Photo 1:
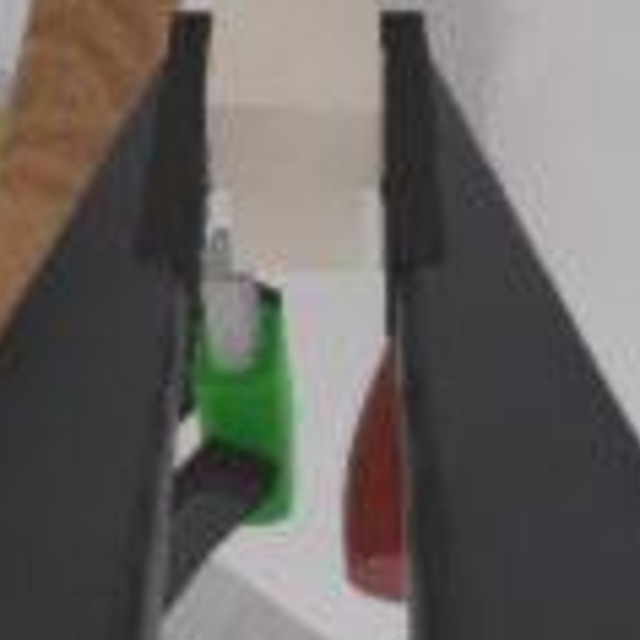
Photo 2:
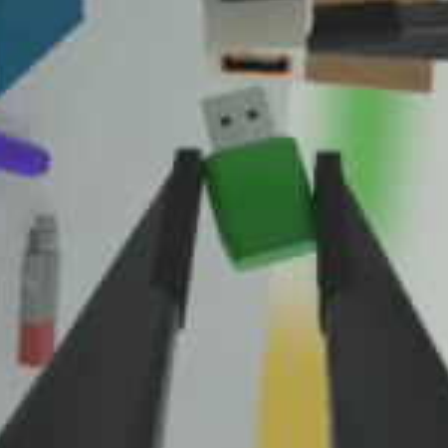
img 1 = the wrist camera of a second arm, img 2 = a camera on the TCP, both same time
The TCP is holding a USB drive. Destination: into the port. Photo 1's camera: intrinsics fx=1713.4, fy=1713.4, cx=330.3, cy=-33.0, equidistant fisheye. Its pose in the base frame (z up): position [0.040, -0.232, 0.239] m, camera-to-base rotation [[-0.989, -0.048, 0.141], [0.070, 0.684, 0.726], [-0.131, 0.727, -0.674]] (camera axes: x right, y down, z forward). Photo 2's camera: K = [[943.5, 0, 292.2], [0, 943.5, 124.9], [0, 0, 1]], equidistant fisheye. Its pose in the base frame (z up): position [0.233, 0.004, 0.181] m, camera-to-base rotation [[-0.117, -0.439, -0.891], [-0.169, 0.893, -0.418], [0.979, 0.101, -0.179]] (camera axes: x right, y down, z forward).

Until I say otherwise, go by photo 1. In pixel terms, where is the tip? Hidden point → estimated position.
[224, 253]

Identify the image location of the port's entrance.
[298, 198]

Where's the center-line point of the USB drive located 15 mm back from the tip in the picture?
[240, 364]

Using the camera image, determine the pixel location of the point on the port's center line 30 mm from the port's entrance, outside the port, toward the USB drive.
[302, 378]

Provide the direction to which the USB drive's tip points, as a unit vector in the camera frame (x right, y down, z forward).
[-0.10, -0.93, -0.36]

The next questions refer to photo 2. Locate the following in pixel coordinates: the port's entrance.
[255, 64]

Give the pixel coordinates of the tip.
[231, 96]

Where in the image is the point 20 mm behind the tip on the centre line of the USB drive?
[258, 192]

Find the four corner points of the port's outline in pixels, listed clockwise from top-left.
[223, 56], [286, 57], [286, 71], [224, 70]

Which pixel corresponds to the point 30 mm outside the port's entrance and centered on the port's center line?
[250, 197]

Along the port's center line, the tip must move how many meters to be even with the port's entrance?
0.0128 m

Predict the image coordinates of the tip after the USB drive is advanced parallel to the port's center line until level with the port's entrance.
[234, 40]

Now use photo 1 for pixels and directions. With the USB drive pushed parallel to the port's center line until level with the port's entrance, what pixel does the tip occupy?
[219, 171]

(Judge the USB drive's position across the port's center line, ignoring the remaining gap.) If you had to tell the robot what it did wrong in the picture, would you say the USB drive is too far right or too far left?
I'd say it's too far left.

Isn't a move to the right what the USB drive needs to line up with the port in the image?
Yes

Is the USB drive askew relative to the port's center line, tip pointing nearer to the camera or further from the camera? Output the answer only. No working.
further

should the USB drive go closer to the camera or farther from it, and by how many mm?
closer to the camera, 4.5 mm

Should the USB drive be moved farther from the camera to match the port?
No

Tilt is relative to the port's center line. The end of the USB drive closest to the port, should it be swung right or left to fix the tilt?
It should be swung right.

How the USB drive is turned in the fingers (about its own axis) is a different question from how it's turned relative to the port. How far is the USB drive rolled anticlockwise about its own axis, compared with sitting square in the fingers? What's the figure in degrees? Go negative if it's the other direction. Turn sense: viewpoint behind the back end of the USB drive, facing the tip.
-1

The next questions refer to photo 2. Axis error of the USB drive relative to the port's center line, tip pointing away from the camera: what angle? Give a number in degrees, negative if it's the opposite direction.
-5

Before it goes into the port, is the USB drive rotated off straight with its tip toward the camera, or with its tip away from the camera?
It's rotated with its tip toward the camera.
